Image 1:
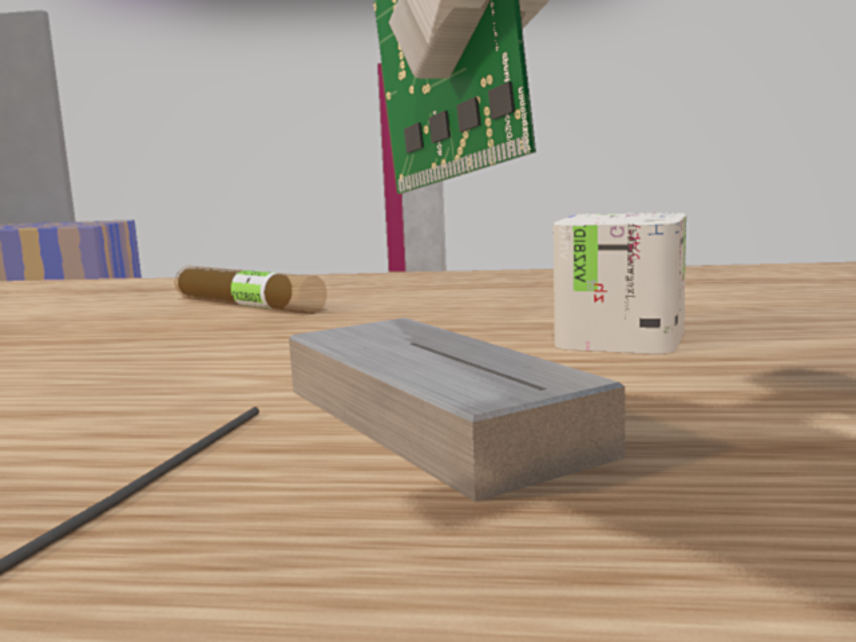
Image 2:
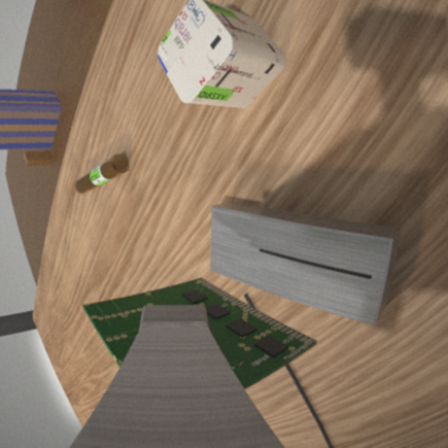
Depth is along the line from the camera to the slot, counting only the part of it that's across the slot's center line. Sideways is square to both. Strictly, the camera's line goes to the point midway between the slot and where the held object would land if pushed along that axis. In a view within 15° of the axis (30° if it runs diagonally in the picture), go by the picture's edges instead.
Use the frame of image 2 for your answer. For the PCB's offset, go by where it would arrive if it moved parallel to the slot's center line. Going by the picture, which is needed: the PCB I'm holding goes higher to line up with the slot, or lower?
higher
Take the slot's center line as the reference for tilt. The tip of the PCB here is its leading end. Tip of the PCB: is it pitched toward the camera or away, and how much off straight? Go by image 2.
Toward, 6.3°
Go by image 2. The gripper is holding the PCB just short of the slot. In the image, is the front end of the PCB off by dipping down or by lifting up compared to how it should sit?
down
